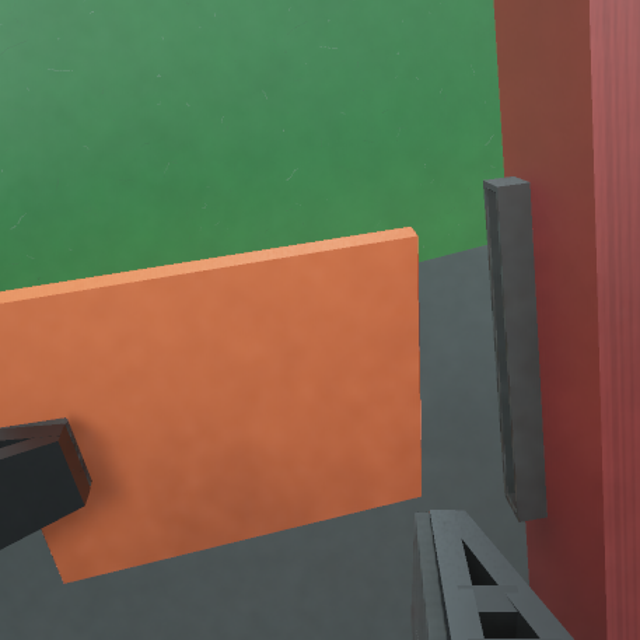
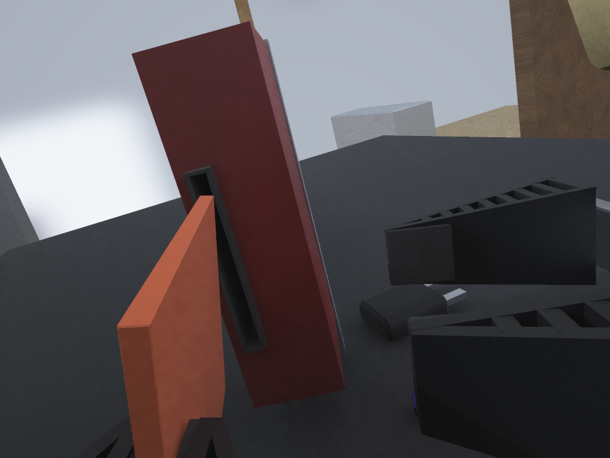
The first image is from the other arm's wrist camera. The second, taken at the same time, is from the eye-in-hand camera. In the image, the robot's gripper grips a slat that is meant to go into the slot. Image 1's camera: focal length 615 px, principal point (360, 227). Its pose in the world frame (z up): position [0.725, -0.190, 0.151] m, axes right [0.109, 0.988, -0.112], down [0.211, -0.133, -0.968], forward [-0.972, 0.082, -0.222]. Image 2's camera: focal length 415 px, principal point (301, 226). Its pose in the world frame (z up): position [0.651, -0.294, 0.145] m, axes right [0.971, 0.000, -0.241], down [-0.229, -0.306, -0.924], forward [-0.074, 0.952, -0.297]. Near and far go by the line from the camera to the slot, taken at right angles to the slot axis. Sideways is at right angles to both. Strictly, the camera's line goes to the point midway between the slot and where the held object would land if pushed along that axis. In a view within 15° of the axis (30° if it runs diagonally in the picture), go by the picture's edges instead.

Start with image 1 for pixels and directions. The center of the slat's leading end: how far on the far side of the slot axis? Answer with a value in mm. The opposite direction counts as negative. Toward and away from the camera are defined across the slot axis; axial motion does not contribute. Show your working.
Image 1: leading end at (417, 375), slot at (501, 356)
Image 2: leading end at (213, 297), slot at (227, 267)
Let g be the gap along the axis, d the offset away from image 1's camera, and s the offset downward in image 1
s ≈ 1.2 mm
In image 1 it looks 17.7 mm out along the axis: 0.96 g + 0.27 d = 17.7
In image 2 it looks 10.6 mm out along the axis: 0.43 g + 0.82 d + 0.38 s = 10.6
Solving: g = 17.5 mm, d = 3.2 mm
Answer: 3.2
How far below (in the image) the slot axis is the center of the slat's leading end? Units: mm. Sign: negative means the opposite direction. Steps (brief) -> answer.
Leading end at (417, 375), slot at (501, 356)
Gap along the axis ≈ 17.5 mm
Pushed straight in, it lands at (498, 362)
Its miss has a component of 5.8 px down in the image
Scale that way ≈ 4.93 px/mm
Offset = 5.8 / 4.93 = 1.2 mm
Answer: 1.2
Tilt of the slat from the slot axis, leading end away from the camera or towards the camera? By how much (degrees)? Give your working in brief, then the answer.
If it were straight, the slat would be seen about 82° from end-on
It's seen about 77° from end-on
Its rear end leans 82 - 77 = 5° towards the camera, so its leading end points away from the camera
Answer: 5 degrees away
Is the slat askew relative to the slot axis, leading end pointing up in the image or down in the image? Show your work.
Leading end at (417, 375)
50 mm back along its center line: (171, 425)
If it were straight, that would be at (175, 413)
The difference has a component of 11.7 px down in the image
At about 5.23 px/mm, that's 11.7 / 5.23 = 2.2 mm
Its rear end leans asin(2.2 / 50) = 3° that way, so its leading end points up in the image
Answer: Up
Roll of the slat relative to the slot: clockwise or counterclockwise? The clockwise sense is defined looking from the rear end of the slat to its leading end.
Clockwise
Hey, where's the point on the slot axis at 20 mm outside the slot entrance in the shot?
(406, 371)
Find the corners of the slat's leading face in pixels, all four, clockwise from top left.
(411, 226), (418, 235), (422, 496), (416, 482)
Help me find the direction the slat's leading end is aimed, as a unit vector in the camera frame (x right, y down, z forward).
[0.97, -0.15, 0.19]
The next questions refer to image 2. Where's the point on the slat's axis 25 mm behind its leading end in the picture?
(204, 338)
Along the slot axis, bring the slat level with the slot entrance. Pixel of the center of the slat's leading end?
(223, 275)
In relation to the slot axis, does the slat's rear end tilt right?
Yes
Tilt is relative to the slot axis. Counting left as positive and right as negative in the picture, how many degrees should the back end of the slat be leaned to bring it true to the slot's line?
5°
